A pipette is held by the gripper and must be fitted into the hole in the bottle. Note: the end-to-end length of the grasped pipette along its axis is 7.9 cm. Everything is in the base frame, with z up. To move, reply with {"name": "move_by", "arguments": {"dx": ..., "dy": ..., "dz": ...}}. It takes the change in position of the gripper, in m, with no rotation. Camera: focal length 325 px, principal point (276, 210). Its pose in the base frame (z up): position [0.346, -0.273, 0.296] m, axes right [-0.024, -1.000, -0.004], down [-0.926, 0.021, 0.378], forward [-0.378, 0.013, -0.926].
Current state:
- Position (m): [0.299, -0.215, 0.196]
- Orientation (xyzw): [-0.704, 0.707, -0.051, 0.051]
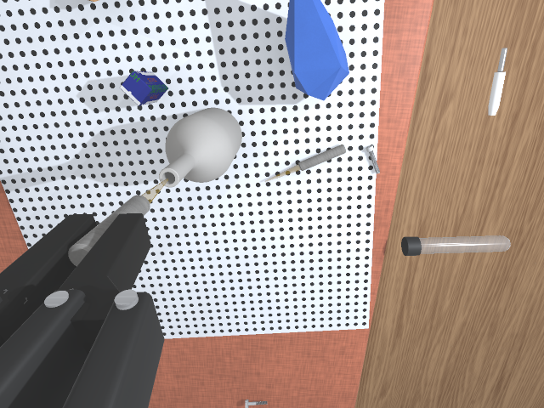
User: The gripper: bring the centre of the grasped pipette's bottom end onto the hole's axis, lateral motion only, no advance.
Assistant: {"name": "move_by", "arguments": {"dx": 0.000, "dy": 0.000, "dz": 0.000}}
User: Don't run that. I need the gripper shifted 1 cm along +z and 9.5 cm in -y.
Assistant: {"name": "move_by", "arguments": {"dx": 0.000, "dy": -0.095, "dz": 0.010}}
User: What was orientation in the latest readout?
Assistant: [-0.704, 0.707, -0.051, 0.051]
